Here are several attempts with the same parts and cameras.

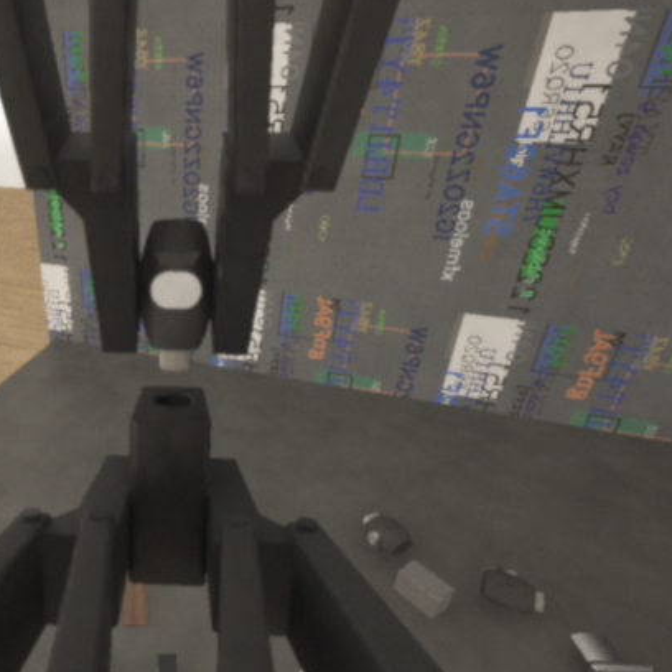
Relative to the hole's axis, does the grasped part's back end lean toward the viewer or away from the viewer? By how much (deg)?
0°

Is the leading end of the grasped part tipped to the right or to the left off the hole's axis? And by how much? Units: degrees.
0°

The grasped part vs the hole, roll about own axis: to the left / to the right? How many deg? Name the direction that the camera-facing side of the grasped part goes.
0°

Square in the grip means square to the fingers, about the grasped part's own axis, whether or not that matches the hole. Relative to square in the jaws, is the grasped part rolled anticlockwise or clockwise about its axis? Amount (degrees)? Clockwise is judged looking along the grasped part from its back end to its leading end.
0°

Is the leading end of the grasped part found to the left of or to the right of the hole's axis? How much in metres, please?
0.000 m

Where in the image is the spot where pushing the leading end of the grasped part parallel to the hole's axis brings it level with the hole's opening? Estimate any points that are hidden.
[173, 398]

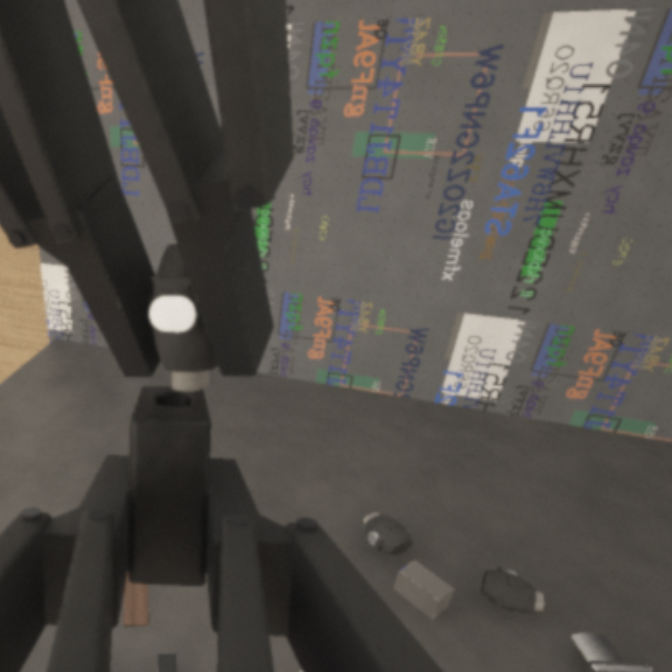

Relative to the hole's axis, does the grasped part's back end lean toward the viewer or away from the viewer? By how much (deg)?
0°

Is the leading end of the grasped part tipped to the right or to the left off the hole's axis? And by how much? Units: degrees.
0°

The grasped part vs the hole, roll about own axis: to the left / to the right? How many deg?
left, 20°

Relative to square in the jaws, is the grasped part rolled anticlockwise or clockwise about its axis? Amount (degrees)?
anticlockwise, 7°

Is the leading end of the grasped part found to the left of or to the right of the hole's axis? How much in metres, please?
right, 0.005 m

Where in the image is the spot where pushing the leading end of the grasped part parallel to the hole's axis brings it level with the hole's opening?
[190, 398]

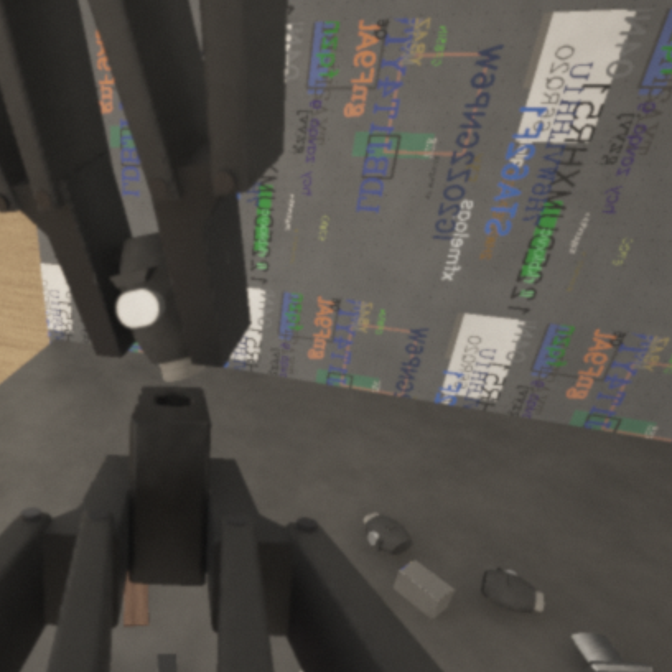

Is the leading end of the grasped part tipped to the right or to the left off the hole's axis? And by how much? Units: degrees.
right, 14°

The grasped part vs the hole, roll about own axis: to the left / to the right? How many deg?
left, 28°

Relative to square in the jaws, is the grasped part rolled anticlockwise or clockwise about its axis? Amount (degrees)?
anticlockwise, 1°

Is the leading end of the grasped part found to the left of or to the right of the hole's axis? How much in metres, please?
right, 0.003 m

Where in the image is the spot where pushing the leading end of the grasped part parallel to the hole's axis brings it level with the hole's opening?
[184, 399]

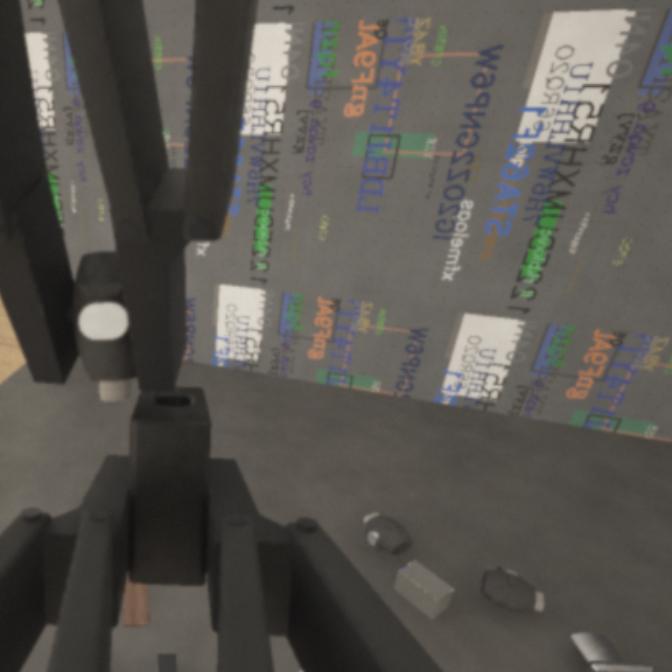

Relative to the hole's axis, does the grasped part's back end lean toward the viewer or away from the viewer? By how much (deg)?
away, 4°

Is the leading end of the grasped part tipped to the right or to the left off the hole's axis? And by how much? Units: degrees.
right, 4°

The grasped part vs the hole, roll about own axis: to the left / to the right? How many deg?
0°

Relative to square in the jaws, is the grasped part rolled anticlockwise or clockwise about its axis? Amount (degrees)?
anticlockwise, 11°

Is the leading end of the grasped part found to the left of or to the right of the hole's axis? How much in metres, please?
left, 0.017 m

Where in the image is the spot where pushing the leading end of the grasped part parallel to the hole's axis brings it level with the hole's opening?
[116, 399]

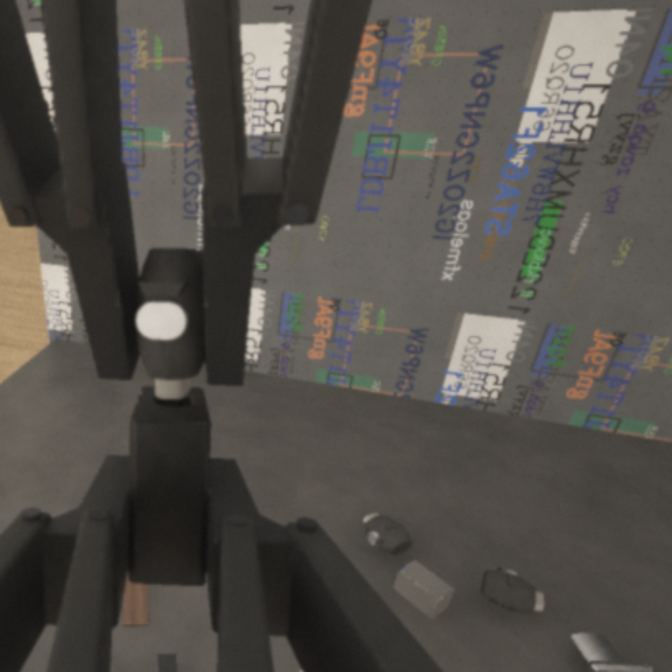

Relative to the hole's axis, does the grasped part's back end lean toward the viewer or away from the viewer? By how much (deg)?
toward, 1°

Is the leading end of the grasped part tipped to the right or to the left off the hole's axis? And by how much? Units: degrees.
0°

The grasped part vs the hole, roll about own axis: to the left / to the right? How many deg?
left, 11°

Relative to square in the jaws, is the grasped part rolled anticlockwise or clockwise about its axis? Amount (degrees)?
clockwise, 2°

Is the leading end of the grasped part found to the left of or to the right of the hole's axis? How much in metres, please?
0.000 m

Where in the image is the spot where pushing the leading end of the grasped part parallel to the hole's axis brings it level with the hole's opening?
[173, 400]

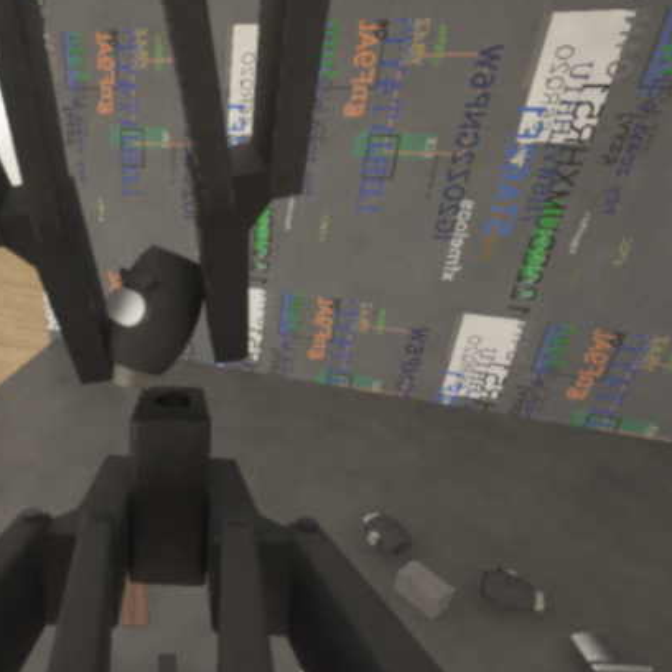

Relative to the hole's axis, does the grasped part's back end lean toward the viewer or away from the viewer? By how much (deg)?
0°

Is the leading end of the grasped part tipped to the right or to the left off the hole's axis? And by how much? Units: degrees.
left, 20°

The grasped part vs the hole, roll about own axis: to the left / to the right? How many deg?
left, 30°

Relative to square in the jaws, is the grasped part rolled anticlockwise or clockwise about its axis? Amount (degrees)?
clockwise, 29°

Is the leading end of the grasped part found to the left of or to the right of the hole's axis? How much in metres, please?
left, 0.013 m

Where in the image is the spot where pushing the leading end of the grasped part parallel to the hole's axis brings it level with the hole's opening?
[129, 394]

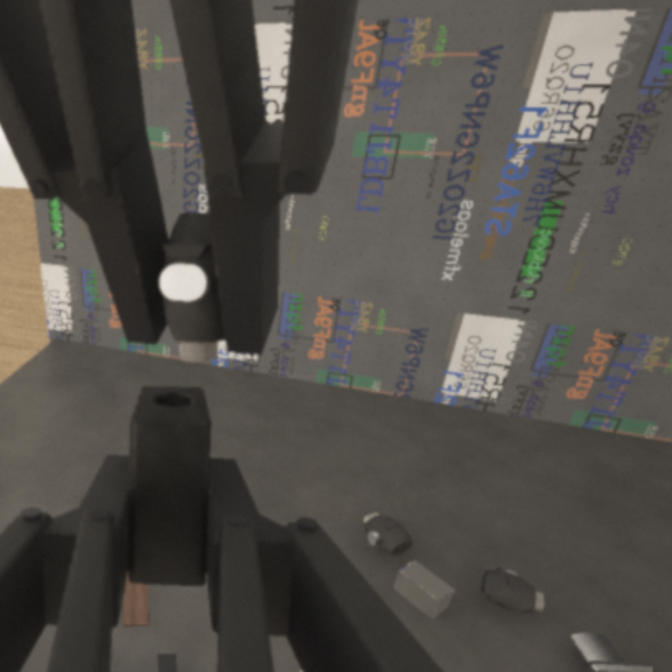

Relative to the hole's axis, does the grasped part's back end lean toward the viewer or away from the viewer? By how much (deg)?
toward, 1°

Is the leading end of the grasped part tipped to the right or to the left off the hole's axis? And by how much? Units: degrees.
left, 1°

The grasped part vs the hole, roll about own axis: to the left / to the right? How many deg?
left, 20°

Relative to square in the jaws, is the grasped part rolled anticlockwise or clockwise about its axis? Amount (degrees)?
anticlockwise, 1°

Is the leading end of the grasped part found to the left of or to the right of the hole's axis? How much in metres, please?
right, 0.007 m

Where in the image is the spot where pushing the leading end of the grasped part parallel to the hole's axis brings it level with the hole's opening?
[198, 397]

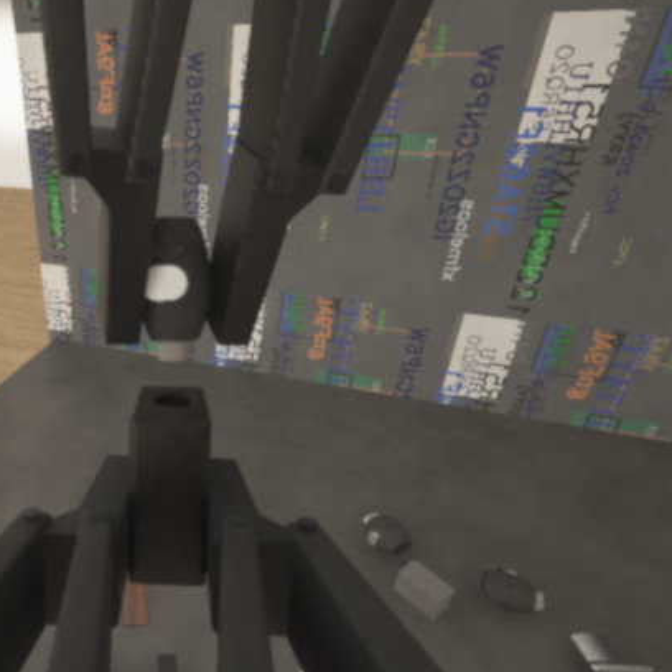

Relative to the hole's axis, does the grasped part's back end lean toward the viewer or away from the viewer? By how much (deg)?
away, 2°

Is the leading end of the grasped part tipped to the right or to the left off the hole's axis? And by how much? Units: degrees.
right, 2°

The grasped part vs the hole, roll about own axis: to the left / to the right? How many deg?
left, 10°

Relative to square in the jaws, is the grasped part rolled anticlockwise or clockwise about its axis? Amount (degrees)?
clockwise, 25°

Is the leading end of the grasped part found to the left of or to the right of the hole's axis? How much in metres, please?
0.000 m

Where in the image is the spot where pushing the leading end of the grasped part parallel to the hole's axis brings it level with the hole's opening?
[174, 394]
